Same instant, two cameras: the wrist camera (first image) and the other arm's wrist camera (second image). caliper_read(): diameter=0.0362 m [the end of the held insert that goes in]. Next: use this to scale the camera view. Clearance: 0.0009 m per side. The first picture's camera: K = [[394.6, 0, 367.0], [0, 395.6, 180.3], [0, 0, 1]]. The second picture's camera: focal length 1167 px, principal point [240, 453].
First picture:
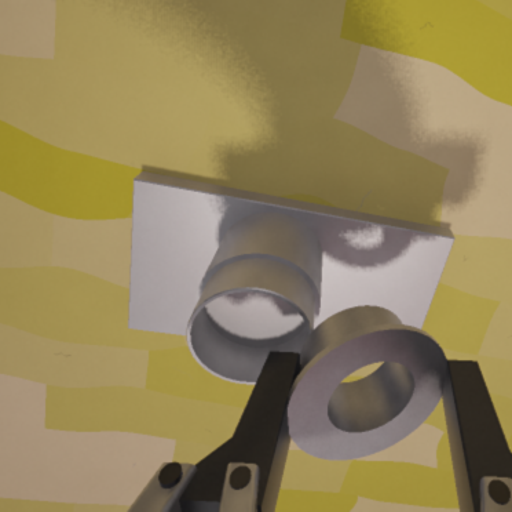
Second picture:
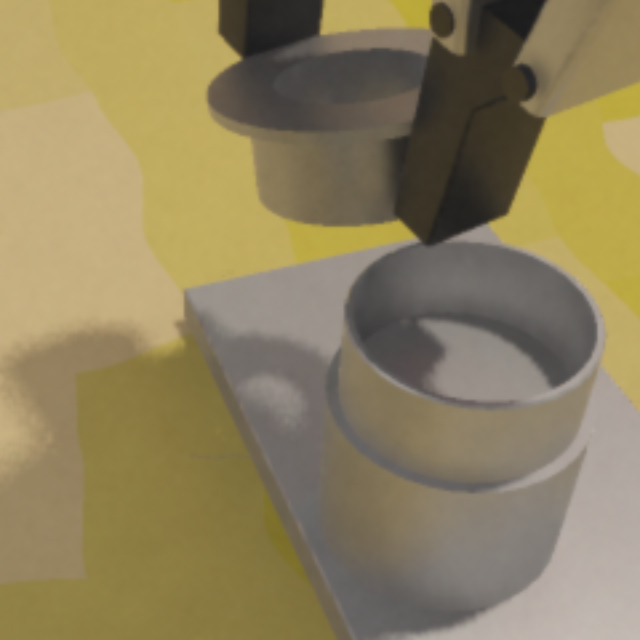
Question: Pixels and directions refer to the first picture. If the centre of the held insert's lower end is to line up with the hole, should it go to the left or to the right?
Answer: Left

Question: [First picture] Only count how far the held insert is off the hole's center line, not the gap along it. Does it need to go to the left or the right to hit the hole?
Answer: left

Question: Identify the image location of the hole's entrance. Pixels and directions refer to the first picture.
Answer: [250, 339]

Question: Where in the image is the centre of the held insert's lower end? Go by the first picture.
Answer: [354, 351]

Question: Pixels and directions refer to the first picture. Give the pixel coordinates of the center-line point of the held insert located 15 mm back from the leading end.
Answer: [369, 389]

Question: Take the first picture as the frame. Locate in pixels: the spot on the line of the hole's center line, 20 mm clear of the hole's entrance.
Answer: [236, 392]

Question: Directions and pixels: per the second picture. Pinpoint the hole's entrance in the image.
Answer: [474, 315]

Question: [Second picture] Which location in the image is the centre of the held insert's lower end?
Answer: [362, 180]

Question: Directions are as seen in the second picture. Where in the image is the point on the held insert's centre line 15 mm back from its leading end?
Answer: [356, 94]

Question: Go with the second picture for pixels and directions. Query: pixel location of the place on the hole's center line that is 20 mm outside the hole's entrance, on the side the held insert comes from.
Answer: [494, 210]

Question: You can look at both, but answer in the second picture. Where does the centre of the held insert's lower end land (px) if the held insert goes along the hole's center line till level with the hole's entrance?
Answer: [360, 202]

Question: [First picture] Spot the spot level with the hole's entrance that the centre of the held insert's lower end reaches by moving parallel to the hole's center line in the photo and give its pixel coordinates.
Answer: [353, 340]

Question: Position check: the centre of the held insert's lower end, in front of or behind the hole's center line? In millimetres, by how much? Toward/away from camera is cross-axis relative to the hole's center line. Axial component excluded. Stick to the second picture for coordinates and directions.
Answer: Behind, 27 mm

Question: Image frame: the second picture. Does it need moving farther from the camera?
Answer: No.
